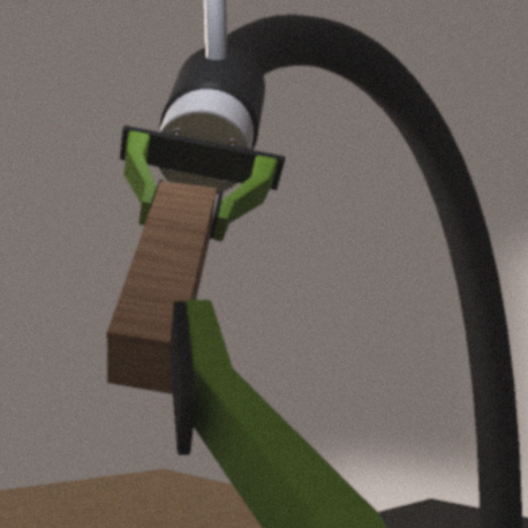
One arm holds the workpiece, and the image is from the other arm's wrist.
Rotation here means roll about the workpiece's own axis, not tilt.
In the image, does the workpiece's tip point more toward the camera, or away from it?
Toward
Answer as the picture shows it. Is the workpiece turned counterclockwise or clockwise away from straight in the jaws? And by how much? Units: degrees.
5 degrees counterclockwise
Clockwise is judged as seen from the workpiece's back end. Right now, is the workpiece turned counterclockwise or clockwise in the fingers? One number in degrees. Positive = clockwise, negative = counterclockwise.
+5
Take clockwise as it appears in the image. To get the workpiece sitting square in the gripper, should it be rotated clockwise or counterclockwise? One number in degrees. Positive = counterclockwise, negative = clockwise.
-5
